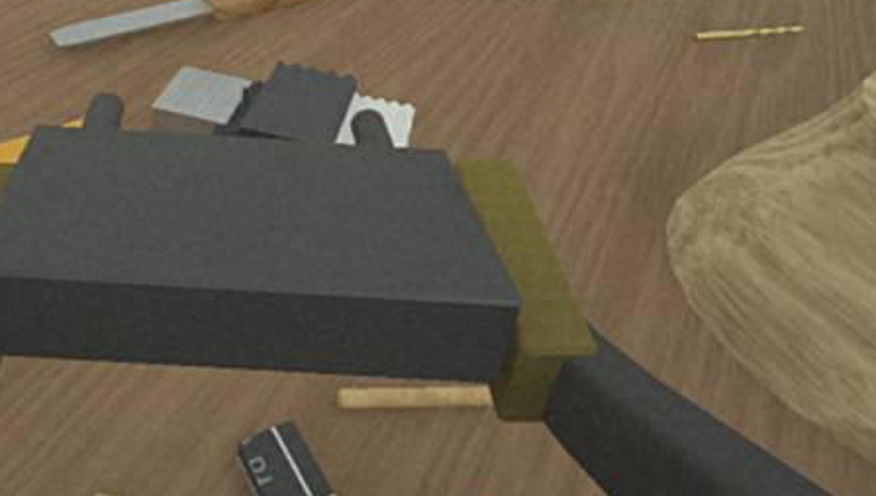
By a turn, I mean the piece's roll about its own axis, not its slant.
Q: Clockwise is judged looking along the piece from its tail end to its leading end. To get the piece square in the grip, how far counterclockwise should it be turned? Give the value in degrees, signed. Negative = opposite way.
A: 4

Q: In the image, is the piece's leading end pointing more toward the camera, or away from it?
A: Away
